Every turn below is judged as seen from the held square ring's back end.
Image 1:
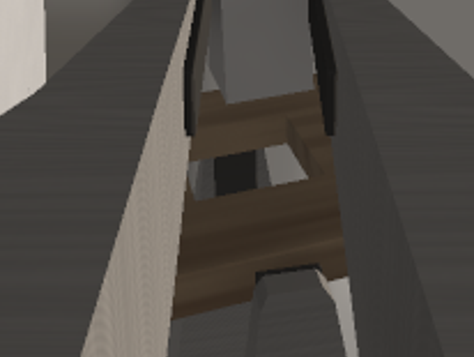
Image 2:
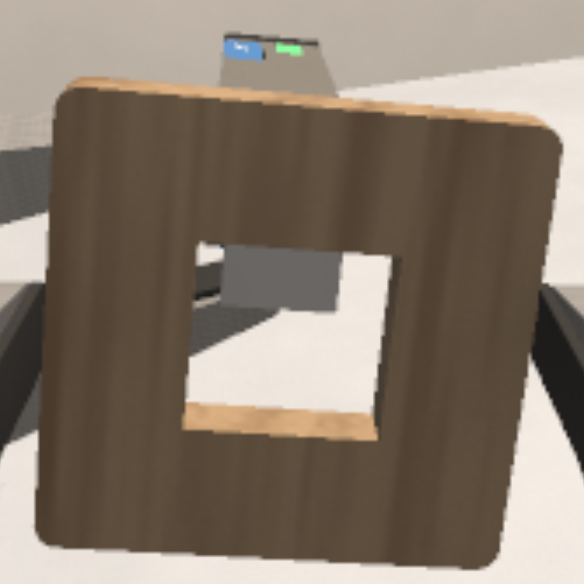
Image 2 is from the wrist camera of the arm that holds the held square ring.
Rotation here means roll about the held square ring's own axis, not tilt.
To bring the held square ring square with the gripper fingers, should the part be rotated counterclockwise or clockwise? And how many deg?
5° counterclockwise
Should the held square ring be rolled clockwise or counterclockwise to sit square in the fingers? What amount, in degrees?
5° counterclockwise
